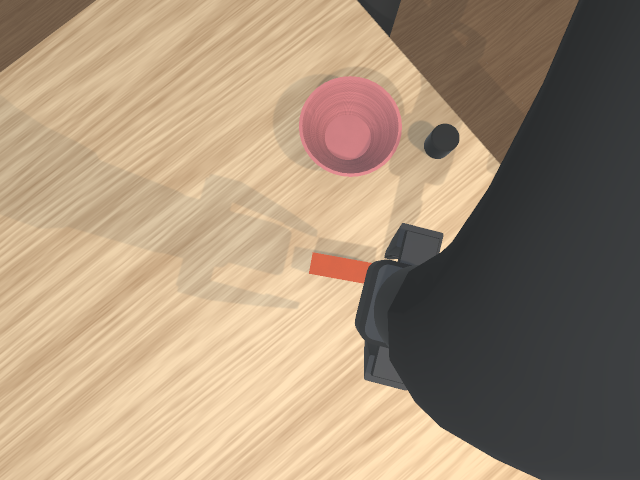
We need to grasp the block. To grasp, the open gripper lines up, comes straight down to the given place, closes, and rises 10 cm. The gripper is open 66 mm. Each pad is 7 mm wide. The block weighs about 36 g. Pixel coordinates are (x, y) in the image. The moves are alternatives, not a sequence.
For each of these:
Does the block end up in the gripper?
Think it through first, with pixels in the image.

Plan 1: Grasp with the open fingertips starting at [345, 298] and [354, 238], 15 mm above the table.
Way in: clear.
The fingers overlap it by 11 mm from their tips.
Width at the pads: 22 mm
Once gripped, the pads press on it head-on.
Weight: about 36 g
Center of mass: [340, 268], 10 mm horizontally from the middle of where it's gripped
The pads can hold that.
Answer: Yes

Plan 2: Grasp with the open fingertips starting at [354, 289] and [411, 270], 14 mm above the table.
Way in: clear.
The fingers overlap it by 12 mm from their tips.
They only catch its edge, so the first finger pushes it aside.
Answer: No

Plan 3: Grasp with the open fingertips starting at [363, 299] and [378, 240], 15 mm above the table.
Way in: clear.
The fingers overlap it by 11 mm from their tips.
Width at the pads: 22 mm
Once gripped, the pads press on it about 5° from head-on.
Weight: about 36 g
Center of mass: [340, 268], 32 mm horizontally from the middle of where it's gripped
The pads can hold that.
Answer: Yes
